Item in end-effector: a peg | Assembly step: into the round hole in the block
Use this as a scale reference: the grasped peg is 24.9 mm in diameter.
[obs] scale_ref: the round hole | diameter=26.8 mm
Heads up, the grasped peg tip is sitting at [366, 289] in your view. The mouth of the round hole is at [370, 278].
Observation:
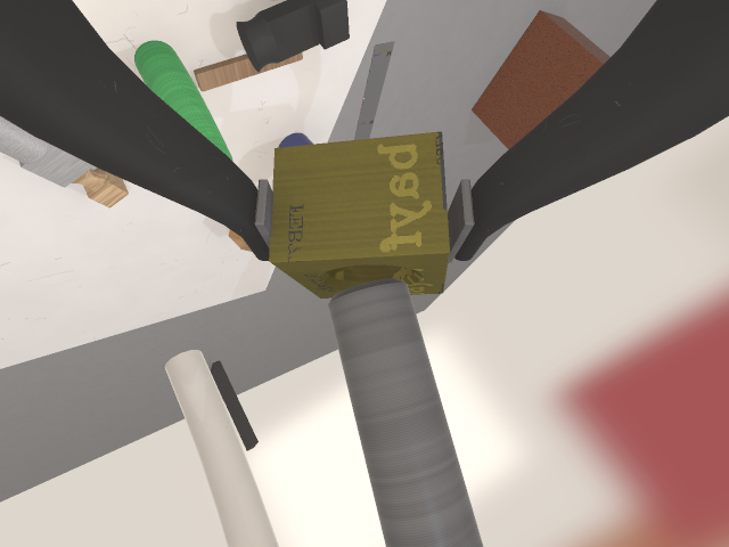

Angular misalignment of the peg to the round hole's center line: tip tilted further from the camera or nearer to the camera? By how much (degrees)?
nearer, 2°

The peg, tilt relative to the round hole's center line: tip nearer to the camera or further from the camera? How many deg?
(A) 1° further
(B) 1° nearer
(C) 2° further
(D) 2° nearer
D

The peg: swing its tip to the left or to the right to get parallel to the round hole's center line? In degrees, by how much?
right, 14°

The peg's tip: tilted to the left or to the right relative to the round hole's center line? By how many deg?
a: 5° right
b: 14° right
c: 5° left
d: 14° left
d

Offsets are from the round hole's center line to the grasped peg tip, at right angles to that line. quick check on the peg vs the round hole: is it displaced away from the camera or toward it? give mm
away from the camera, 2.7 mm

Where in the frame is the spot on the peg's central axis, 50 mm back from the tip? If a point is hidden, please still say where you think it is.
[411, 461]

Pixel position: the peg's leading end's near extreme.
[366, 282]

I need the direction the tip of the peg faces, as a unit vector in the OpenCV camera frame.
[-0.25, -0.94, 0.22]

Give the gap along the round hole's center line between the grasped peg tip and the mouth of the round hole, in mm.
2.7 mm

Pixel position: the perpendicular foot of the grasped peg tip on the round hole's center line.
[371, 287]

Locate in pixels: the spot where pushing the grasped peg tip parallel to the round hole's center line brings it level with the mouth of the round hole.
[366, 280]

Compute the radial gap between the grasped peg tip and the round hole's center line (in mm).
3.1 mm
